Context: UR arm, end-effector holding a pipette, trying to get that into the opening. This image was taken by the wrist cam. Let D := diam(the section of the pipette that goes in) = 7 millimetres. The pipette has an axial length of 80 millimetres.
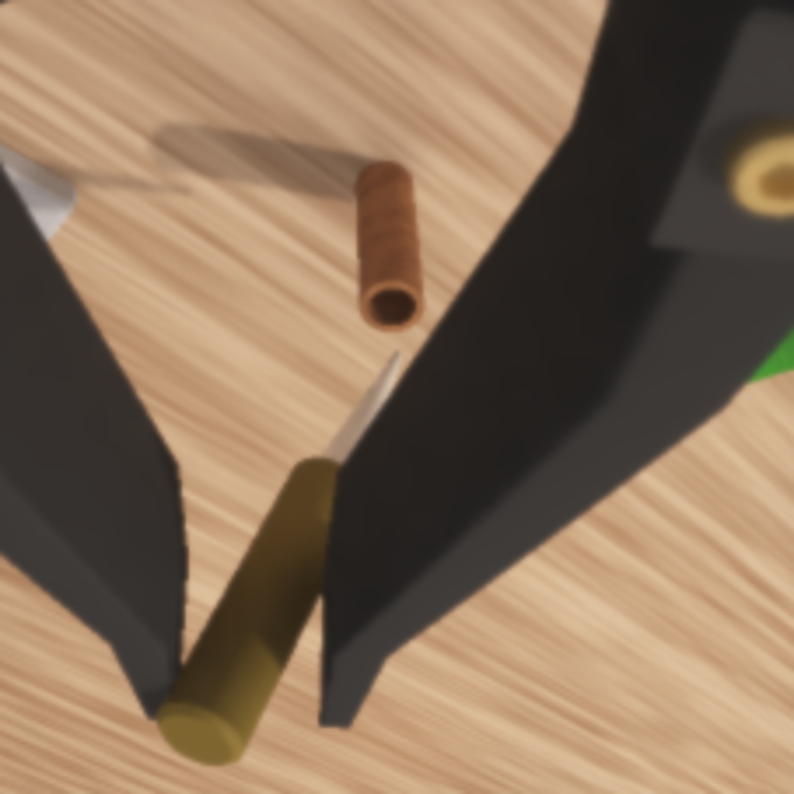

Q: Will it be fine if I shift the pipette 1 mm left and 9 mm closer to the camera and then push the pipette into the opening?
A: Not yet. Tilt the pipette's rear end 19° right and 5° farther from the camera, pivoting on its tip. Then make that move, and slide it straight in.
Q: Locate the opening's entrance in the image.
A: [391, 307]
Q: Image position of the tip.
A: [398, 354]
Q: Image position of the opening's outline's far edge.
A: [393, 326]
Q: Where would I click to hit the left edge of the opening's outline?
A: [367, 308]
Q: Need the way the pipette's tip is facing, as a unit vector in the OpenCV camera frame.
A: [0.36, -0.71, 0.61]
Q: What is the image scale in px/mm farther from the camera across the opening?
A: 5.0
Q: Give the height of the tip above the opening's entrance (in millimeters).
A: 0
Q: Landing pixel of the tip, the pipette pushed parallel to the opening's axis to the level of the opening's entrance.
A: [398, 352]
